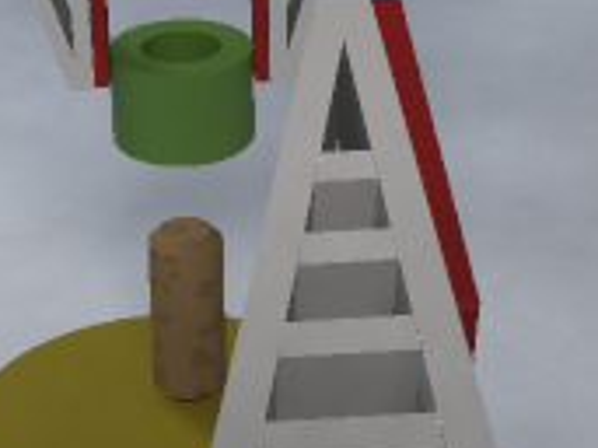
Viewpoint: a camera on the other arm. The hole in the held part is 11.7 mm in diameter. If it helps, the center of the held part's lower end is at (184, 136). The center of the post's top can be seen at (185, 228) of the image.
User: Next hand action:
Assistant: It's lined up and straight, so guide it straight on.
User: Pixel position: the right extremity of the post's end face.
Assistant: (210, 228)
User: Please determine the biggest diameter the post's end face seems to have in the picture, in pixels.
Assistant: 51 px
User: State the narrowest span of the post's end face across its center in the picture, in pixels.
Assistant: 24 px
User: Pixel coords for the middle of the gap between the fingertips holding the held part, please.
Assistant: (182, 72)
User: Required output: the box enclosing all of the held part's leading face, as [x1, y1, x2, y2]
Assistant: [113, 106, 254, 167]
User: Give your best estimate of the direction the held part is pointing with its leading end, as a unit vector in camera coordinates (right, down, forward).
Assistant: [0.04, 0.94, 0.34]
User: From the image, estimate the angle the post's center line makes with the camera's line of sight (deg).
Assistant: 62 deg
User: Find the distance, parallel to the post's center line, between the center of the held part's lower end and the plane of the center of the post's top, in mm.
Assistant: 15.1 mm
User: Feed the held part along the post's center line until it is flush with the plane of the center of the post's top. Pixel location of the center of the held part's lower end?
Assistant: (186, 228)
